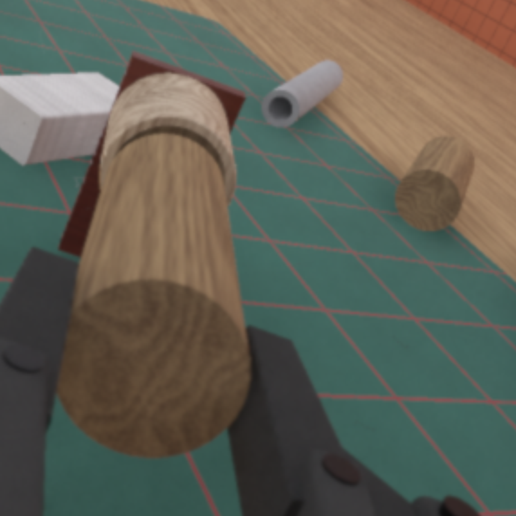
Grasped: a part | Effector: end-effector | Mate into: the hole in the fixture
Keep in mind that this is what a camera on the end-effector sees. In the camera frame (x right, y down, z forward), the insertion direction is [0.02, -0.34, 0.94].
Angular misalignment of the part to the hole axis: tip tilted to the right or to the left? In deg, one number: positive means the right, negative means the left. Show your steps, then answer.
Tip at [163, 192]
50 mm back along its center line: [156, 288]
If it were straight, that would be at [162, 318]
The difference has a component of 5.8 px to the left
At about 5.94 px/mm, that's 5.8 / 5.94 = 1.0 mm
Its rear end leans asin(1.0 / 50) = 1° that way, so its tip points to the right
Final answer: 1
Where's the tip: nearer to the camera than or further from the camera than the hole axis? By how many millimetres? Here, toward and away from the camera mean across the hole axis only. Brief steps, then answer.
Tip at [163, 192], hole at [167, 179]
Gap along the axis ≈ 10.1 mm
Pushed straight in, it lands at [163, 174]
Its miss has a component of 5.7 px nearer to the camera
Scale that way ≈ 3.88 px/mm
Offset = 5.7 / 3.88 = 1.5 mm
Final answer: Nearer, 1.5 mm
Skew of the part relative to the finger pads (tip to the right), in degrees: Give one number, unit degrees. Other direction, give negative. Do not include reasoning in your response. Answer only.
3
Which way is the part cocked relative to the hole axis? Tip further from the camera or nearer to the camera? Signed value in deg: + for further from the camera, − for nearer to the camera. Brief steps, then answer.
If it were straight, the part would be seen about 25° from end-on
It's seen about 19° from end-on
Its rear end leans 25 - 19 = 6° nearer to the camera, so its tip points further from the camera
Final answer: 6
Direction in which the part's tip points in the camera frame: [0.04, -0.23, 0.97]
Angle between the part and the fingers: 3°
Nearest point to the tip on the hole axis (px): [167, 198]
